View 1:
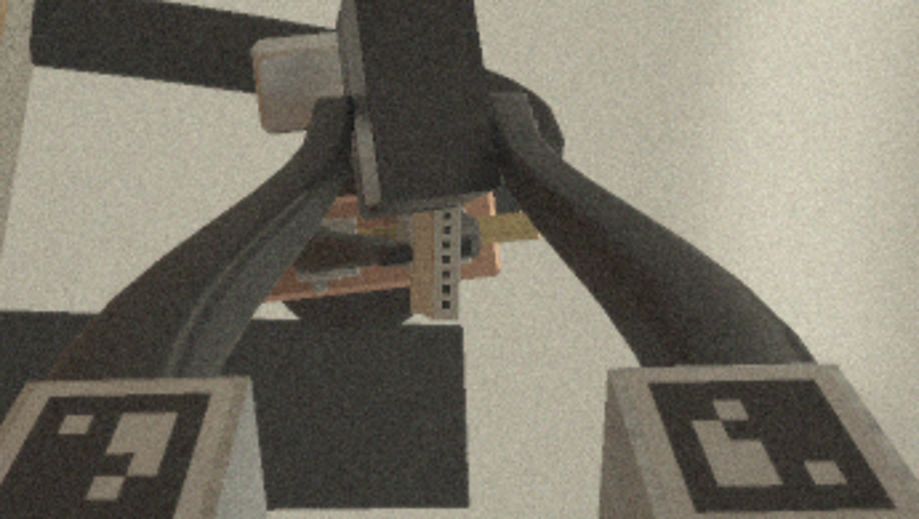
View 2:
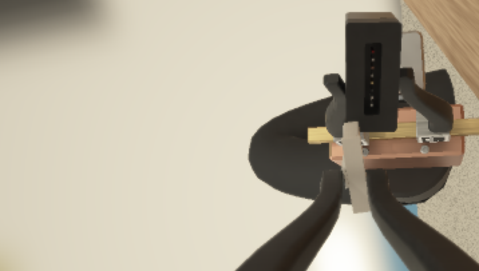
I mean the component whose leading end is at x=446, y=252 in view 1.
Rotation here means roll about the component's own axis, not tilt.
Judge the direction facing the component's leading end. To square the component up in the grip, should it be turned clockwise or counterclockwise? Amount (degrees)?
7° counterclockwise

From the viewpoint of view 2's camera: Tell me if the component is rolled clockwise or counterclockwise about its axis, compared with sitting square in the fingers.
Counterclockwise

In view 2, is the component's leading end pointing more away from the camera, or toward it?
Away

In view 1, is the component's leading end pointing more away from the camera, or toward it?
Toward

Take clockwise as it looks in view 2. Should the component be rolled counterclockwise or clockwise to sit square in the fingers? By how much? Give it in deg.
7° clockwise
